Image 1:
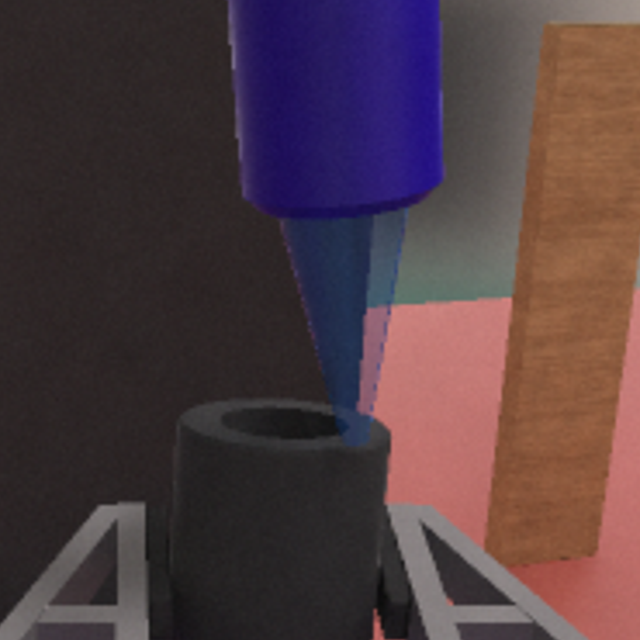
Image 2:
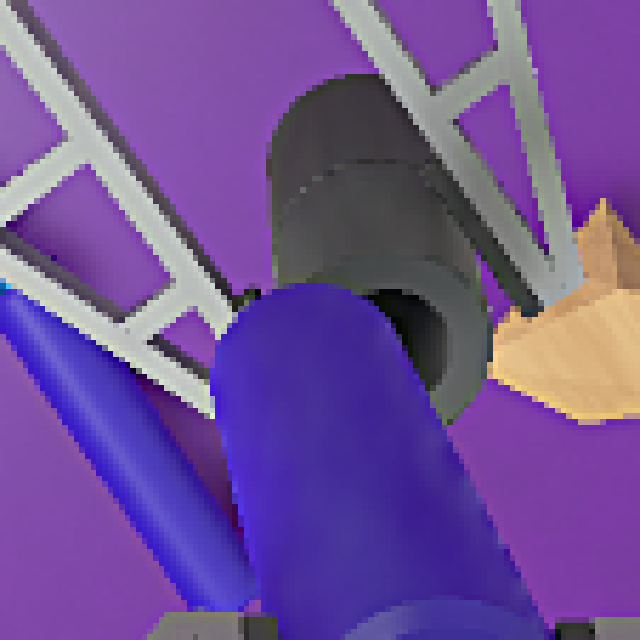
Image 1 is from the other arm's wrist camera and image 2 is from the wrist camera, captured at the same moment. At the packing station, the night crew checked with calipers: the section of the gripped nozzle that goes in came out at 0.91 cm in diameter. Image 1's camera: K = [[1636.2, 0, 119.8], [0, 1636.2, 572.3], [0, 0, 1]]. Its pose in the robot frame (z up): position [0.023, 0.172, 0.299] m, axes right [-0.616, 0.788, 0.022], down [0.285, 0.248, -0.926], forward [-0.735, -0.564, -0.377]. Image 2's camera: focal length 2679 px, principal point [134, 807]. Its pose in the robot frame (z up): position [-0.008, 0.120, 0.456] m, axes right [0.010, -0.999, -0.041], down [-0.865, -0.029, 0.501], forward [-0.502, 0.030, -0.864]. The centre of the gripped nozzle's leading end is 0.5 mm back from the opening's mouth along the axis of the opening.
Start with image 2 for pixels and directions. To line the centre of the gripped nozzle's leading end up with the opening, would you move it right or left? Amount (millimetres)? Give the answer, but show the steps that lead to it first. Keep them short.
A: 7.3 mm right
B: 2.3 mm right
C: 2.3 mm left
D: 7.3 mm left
Leading end at [283, 315], opening at [386, 350]
Gap along the axis ≈ 0.5 mm
Pushed straight in, it lands at [283, 312]
Its miss has a component of 97.7 px left
Scale that way ≈ 13.35 px/mm
Offset = 97.7 / 13.35 = 7.3 mm
So: A

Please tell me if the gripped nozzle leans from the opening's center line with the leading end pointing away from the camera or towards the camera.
away

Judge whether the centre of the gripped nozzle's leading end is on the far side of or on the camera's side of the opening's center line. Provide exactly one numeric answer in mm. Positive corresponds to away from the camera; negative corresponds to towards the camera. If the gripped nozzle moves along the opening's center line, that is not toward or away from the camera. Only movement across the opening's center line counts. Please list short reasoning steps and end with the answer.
Image 2: leading end at [283, 315], opening at [386, 350]
Image 1: leading end at [354, 441], opening at [284, 422]
Let g be the gap along the axis, d the offset away from image 2's camera, and s the offset to the right in image 2
s ≈ -7.3 mm
In image 2 it looks -3.8 mm out along the axis: 0.4 g + 0.92 d + 0.04 s = -3.8
In image 1 it looks -1.1 mm out along the axis: 0.97 g + 0.22 d + 0.09 s = -1.1
Solving: g = 0.5 mm, d = -4.0 mm
So: -4.0
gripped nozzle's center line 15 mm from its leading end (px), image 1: [344, 235]
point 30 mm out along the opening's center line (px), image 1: [313, 6]
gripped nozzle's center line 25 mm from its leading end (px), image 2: [317, 406]
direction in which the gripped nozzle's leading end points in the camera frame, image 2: [-0.04, -0.41, 0.91]
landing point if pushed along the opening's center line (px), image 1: [354, 448]

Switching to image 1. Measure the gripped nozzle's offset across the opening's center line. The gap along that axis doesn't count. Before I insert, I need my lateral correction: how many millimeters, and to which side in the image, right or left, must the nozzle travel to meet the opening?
5.3 mm, left
